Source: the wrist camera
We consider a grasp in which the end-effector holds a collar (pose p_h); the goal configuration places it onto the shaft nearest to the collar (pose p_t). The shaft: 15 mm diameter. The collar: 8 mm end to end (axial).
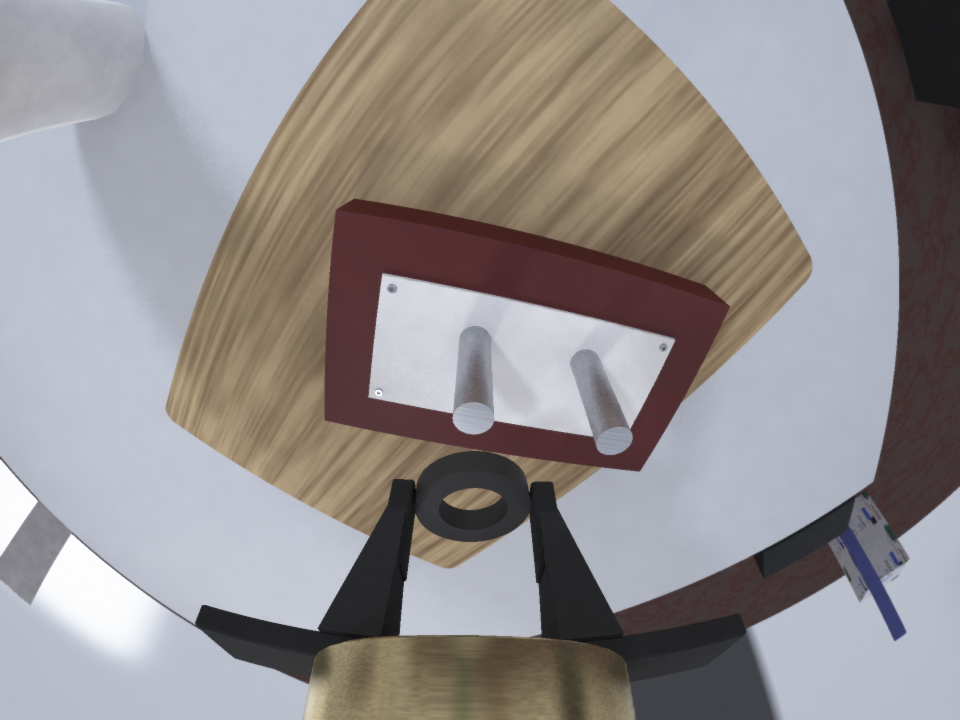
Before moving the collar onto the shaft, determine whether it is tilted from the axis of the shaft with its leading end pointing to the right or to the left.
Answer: Left
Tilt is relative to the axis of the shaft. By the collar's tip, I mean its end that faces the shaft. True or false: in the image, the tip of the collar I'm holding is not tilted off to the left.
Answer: False
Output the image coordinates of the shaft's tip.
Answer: (473, 418)
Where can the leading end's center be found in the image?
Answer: (472, 489)
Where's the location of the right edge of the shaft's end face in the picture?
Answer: (494, 419)
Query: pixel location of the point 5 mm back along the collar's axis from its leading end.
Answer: (472, 502)
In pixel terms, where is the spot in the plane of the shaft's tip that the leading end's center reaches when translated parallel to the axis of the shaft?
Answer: (473, 419)
